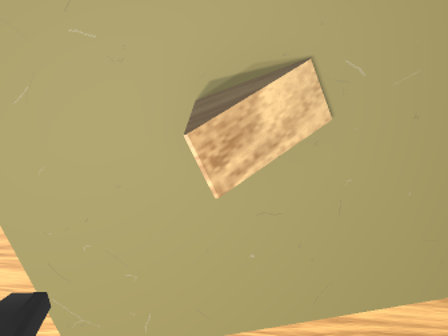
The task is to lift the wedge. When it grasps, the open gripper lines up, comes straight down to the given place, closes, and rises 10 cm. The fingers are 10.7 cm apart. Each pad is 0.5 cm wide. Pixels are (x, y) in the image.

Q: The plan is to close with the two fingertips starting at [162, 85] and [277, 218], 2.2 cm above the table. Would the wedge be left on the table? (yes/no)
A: no
